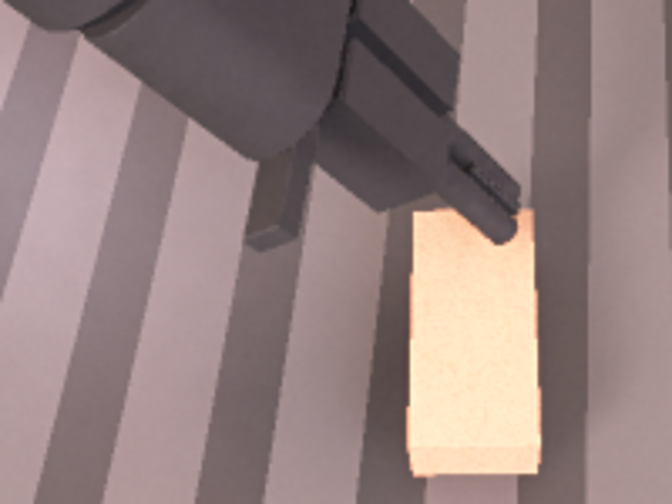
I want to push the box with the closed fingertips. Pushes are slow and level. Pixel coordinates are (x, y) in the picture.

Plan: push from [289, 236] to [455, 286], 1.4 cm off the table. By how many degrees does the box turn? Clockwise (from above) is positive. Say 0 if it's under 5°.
14
